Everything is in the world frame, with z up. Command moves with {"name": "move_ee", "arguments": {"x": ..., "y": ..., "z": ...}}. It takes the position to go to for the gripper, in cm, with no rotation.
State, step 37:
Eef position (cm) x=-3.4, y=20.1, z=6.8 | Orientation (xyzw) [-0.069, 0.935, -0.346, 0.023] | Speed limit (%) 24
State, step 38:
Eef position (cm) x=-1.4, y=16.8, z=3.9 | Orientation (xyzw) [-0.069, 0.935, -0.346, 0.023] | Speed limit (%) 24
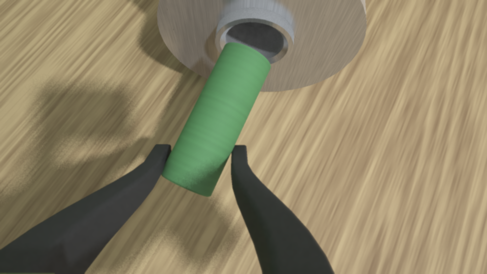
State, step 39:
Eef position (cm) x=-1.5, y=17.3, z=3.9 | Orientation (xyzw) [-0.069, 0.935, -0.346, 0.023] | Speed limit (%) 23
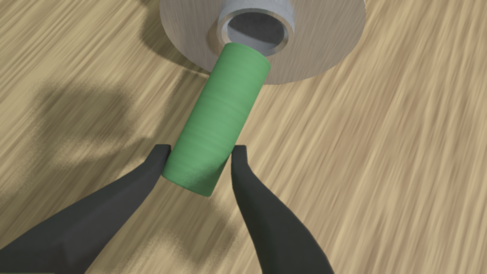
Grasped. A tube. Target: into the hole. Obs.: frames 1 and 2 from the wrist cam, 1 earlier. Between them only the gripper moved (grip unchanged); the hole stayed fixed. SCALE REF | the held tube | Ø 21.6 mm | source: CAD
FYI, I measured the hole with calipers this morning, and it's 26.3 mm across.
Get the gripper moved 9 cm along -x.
{"name": "move_ee", "arguments": {"x": -10.5, "y": 17.3, "z": 3.9}}
